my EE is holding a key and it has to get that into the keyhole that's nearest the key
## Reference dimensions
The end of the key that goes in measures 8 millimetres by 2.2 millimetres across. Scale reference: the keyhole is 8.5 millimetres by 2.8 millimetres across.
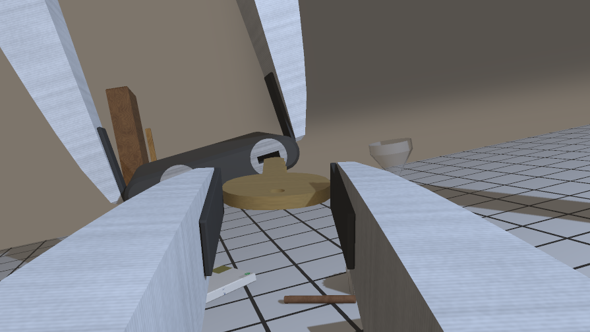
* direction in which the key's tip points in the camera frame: [-0.03, -0.15, 0.99]
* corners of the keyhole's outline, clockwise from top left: (256, 157), (278, 150), (280, 157), (258, 164)
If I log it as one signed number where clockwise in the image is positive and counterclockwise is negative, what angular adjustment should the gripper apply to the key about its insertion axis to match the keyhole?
-13°
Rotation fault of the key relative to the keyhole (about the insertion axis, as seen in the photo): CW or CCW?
CW
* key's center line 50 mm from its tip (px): (276, 194)
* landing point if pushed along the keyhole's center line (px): (269, 157)
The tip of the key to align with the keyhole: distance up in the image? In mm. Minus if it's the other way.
0
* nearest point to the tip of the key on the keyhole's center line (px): (275, 159)
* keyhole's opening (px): (268, 157)
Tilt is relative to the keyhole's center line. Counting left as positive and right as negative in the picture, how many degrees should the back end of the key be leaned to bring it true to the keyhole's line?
-12°
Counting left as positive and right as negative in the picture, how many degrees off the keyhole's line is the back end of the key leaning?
12°
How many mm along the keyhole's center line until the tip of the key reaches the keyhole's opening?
Hard to tell from nearly end-on: about 0 to 17 mm. A side view would settle it.
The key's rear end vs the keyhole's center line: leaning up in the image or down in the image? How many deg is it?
down, 5°
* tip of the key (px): (275, 160)
